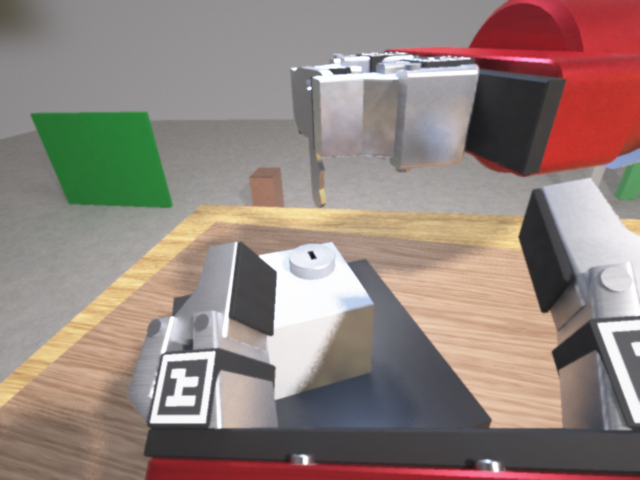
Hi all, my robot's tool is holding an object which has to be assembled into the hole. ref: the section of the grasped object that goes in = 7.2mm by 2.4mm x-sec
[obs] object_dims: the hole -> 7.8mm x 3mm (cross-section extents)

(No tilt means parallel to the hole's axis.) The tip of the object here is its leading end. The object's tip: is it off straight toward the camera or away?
Away, by 5°.
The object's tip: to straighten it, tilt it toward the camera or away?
Toward, by 5°.
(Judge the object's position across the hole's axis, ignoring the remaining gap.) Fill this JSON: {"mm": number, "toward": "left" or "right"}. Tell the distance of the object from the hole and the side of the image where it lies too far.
{"mm": 4.6, "toward": "right"}
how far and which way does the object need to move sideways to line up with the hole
4.6 mm left
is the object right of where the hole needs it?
yes
